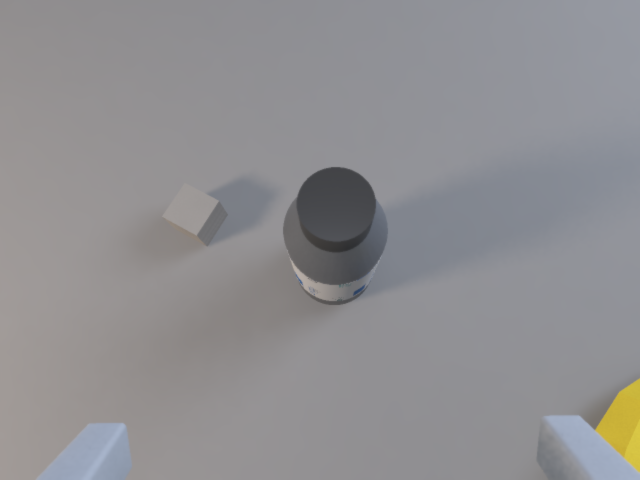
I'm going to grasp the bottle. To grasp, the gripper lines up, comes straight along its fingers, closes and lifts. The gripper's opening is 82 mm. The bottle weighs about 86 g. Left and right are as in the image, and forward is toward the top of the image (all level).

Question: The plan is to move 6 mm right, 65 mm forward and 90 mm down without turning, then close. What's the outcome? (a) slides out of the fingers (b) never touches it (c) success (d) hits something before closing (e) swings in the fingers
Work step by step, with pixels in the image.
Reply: Open fingertips: (249, 251) and (439, 247)
Their height above the table: 58 mm
Way in: clear.
The fingers overlap it by 24 mm from their tips.
Width at the pads: 42 mm
Once gripped, the pads press on it about 10° from head-on.
Weight: about 86 g
Center of mass: (334, 245)
The pads can hold that.
Answer: c
